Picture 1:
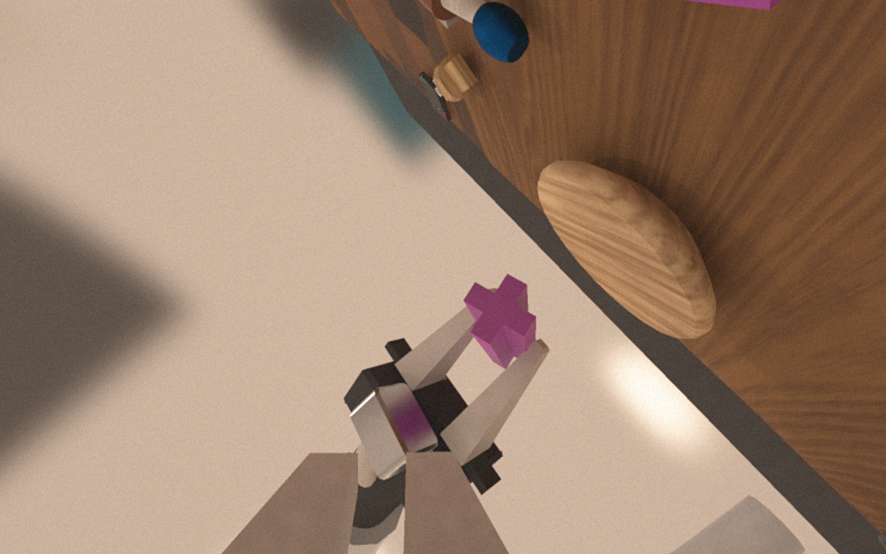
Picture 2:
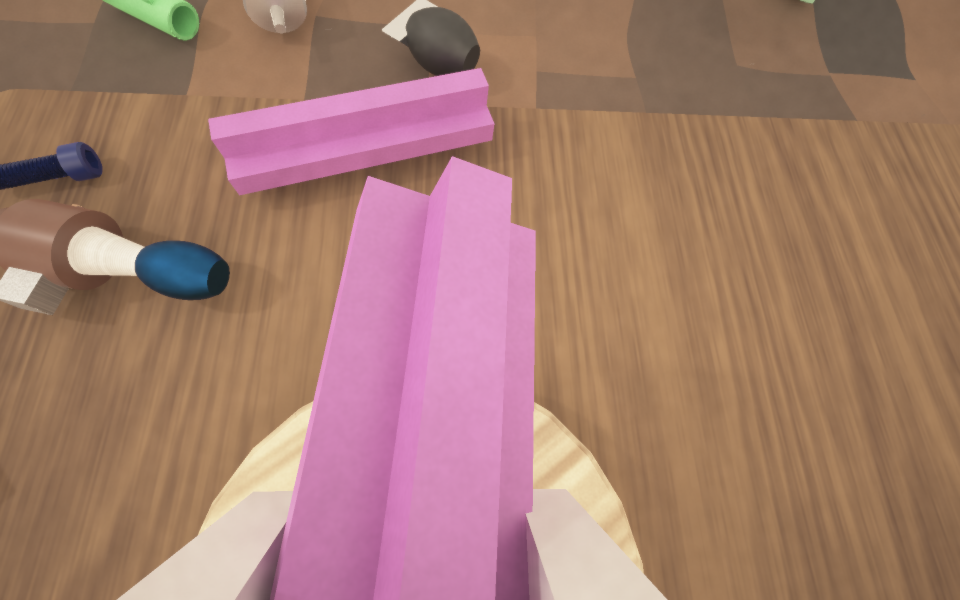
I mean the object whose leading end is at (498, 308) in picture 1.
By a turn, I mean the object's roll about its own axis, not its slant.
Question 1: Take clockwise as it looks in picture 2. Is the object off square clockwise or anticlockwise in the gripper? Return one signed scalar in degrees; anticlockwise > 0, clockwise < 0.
-20
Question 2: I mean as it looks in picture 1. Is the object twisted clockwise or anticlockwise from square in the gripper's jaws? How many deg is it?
20 deg anticlockwise
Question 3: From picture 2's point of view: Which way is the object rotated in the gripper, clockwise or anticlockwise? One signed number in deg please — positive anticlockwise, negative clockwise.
-20
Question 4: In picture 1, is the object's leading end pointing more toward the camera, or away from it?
Toward
